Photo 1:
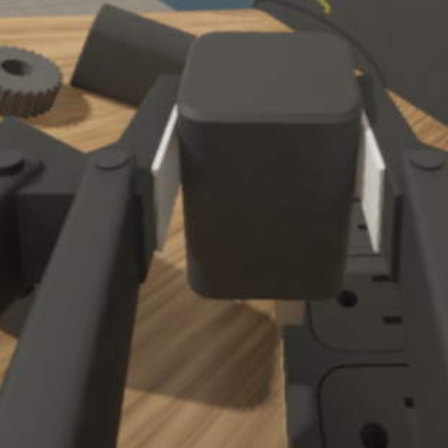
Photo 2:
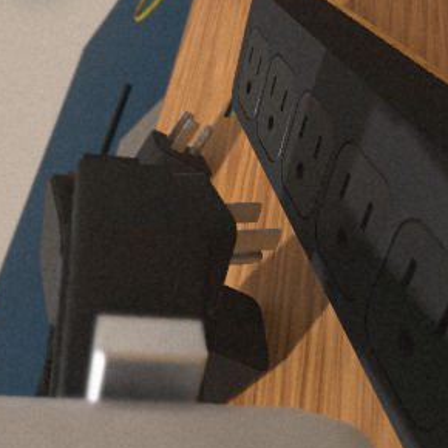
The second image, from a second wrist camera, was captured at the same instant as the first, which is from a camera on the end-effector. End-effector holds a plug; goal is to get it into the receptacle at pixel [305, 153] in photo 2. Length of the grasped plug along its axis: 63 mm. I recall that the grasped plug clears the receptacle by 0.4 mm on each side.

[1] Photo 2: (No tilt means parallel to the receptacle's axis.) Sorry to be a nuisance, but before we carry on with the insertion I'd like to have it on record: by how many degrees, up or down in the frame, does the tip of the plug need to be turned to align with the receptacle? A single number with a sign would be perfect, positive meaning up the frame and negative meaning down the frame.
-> -5°
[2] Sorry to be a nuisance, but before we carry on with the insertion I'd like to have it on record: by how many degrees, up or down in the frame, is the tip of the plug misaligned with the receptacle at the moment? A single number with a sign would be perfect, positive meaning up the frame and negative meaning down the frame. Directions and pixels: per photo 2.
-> +5°
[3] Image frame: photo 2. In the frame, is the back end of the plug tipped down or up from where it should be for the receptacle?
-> down
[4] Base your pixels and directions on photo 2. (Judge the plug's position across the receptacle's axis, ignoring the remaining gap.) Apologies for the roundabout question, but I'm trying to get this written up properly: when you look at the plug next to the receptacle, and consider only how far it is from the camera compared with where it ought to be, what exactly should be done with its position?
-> Move it closer to the camera
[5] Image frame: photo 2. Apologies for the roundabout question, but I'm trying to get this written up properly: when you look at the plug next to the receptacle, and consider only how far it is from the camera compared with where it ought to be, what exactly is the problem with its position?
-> It's too far from the camera
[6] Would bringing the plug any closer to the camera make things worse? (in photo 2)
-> No
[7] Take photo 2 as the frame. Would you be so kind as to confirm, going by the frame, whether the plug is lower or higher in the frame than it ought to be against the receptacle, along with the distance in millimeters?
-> Lower, 25.7 mm
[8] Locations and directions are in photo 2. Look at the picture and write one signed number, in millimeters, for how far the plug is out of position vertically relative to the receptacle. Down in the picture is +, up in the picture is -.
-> +25.7 mm
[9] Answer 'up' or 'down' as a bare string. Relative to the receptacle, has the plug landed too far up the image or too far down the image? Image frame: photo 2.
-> down
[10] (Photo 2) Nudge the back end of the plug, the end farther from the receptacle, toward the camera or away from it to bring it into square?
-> Away from it
